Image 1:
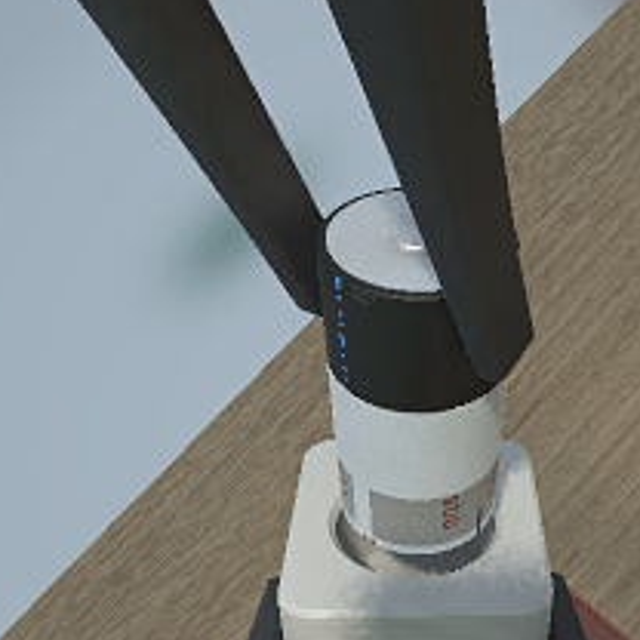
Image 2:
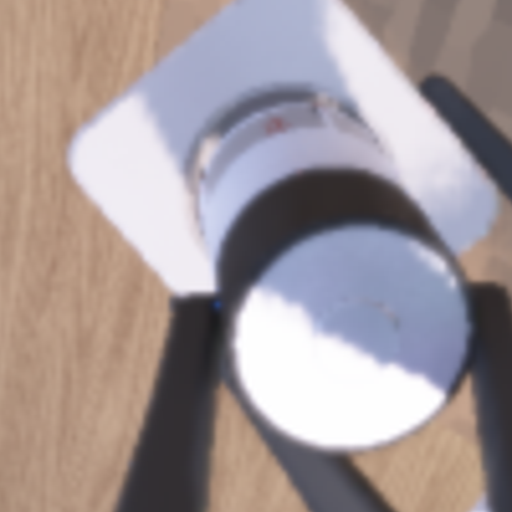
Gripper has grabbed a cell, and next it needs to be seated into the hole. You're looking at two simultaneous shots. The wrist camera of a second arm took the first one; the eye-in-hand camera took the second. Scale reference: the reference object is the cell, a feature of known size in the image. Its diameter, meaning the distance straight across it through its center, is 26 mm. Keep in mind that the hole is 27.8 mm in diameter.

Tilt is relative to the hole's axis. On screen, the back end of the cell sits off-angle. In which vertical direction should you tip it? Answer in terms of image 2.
Up

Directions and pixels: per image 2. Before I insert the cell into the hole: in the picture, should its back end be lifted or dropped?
Lifted

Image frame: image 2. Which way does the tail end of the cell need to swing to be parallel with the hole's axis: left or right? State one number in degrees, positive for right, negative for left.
-7

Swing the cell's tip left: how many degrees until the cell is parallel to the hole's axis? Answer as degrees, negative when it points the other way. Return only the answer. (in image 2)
-7

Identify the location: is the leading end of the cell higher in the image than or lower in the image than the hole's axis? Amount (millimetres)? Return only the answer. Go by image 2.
Lower, 0.2 mm
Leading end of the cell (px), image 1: (418, 494)
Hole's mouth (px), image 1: (415, 517)
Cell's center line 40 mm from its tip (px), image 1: (418, 300)
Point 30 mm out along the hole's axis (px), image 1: (414, 367)
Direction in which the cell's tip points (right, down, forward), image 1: [-0.05, 0.69, 0.72]
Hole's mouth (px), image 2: (291, 190)
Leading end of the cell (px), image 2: (297, 197)
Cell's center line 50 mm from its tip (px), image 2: (355, 338)
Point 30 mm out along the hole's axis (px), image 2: (288, 226)
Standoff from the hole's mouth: 5.7 mm
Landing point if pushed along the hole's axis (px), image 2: (297, 191)
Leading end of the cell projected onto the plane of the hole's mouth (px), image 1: (419, 520)
